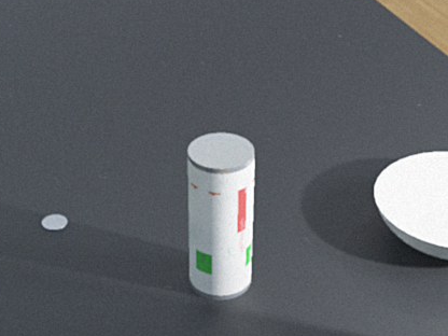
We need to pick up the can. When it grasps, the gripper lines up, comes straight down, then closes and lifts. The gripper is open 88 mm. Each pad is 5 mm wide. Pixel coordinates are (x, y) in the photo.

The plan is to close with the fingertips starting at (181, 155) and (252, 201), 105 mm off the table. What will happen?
It's held firmly, and lifts cleanly.
